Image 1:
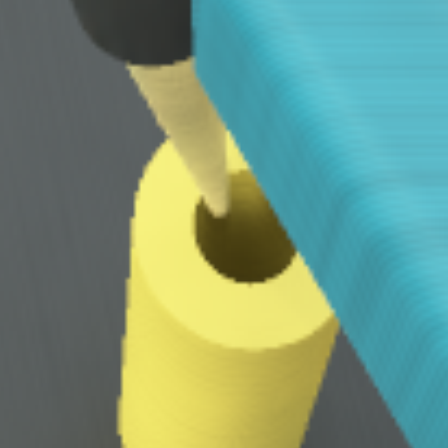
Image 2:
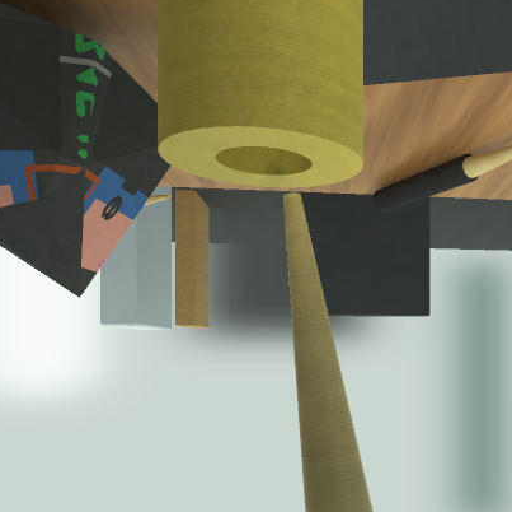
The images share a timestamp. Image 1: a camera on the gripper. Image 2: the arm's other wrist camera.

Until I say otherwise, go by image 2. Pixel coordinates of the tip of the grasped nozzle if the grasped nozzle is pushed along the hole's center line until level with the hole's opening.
(291,164)
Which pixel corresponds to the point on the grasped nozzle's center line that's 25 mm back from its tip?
(332,467)
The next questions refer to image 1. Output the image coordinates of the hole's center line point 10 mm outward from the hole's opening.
(255,181)
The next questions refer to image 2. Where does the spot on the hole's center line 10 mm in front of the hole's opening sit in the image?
(264,272)
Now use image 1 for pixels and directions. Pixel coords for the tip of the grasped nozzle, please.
(219,204)
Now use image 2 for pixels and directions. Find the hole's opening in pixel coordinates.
(264,161)
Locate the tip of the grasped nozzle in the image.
(291,195)
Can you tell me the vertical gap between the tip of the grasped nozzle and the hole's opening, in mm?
2.9 mm
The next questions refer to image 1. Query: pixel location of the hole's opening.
(247,226)
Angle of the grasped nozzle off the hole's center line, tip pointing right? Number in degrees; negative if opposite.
8.2
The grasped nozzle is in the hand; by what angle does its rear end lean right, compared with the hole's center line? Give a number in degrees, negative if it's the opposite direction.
-8.2
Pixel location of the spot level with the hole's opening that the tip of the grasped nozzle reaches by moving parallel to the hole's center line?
(217,217)
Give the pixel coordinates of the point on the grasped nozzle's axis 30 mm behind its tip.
(176,57)
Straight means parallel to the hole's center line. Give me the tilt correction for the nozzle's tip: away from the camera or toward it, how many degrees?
Toward the camera, 2.4°
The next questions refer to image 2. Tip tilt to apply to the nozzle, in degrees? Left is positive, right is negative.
-8.3°
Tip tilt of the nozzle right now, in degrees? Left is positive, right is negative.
+8.3°
